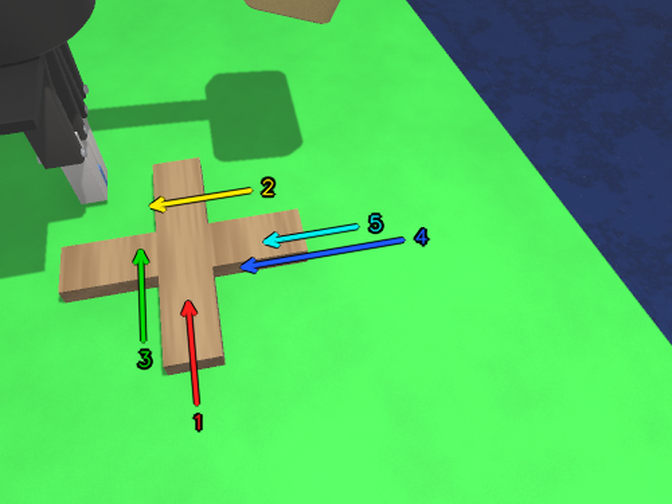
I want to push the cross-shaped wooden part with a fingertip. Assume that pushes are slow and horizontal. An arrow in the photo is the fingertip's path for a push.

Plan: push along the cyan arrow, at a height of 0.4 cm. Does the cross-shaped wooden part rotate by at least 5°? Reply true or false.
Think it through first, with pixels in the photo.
The push goes from (356, 226) to (266, 241).
In the photo, it goes mostly left.
The center of mass is at (185, 254).
The push's line passes through the center of mass.
Pushing left, through the center of mass, slides it with almost no turn.
Answer: false
